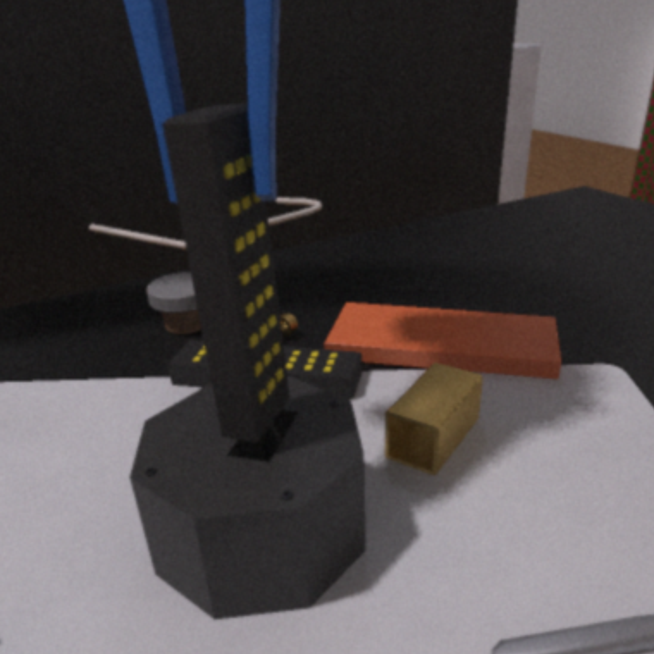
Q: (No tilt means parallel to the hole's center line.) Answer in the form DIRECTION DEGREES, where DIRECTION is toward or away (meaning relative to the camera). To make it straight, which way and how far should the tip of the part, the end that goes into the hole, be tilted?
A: away 2
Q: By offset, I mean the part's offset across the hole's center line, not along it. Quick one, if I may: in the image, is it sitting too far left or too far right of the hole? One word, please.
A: left
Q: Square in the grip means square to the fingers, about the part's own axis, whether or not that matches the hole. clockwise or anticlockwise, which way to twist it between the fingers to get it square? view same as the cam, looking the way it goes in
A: anticlockwise
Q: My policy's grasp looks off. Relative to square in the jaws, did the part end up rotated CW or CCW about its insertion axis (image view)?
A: CW
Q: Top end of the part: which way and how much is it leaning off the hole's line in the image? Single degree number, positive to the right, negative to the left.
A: -2°
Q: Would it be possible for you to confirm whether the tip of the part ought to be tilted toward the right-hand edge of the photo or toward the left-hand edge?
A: It ought to be tilted toward the left-hand edge.
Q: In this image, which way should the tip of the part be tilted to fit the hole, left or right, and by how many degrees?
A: Left, 2 degrees
